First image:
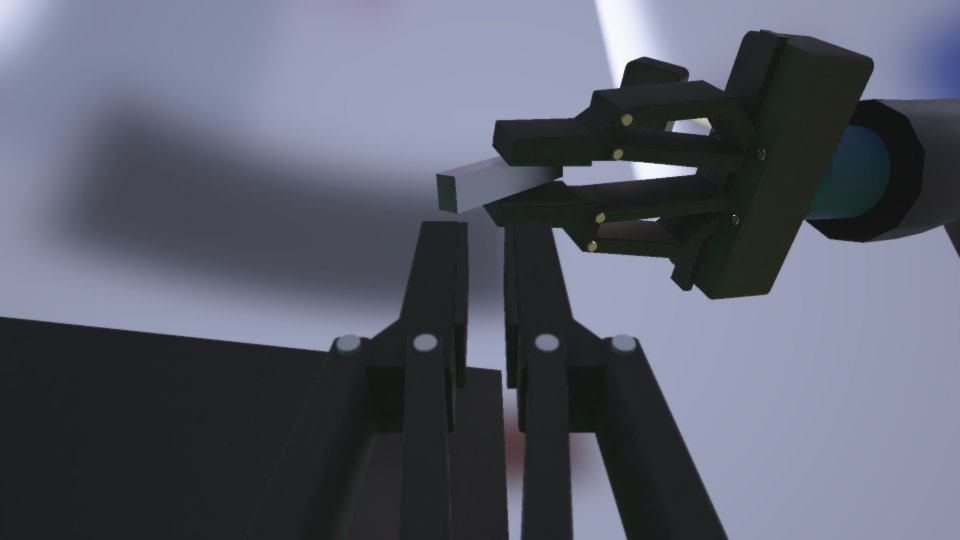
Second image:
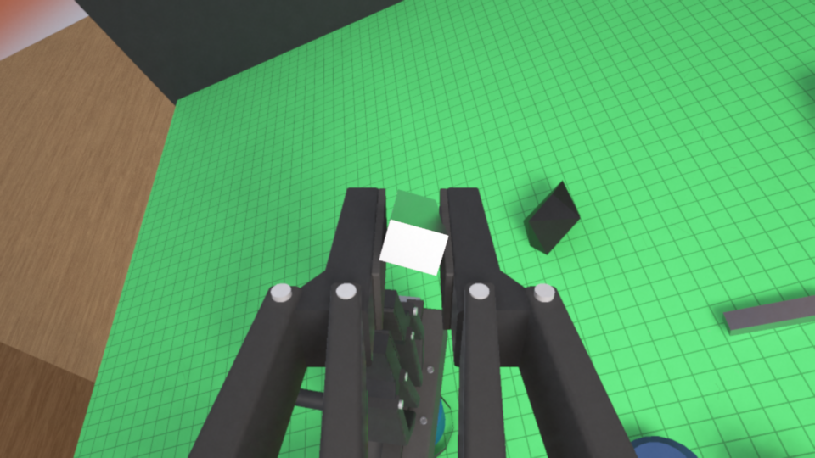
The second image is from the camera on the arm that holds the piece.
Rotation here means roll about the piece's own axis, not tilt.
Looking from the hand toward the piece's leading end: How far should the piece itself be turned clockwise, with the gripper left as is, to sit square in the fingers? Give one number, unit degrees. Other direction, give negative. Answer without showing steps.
-16
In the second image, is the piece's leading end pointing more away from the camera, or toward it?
Away
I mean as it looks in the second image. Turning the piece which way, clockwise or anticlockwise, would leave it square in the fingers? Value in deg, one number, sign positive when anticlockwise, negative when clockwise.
16
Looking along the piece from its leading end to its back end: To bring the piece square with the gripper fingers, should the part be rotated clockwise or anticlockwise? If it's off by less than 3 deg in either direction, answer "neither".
Clockwise
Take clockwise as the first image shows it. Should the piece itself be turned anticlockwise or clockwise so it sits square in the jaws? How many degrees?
Clockwise, 16 deg
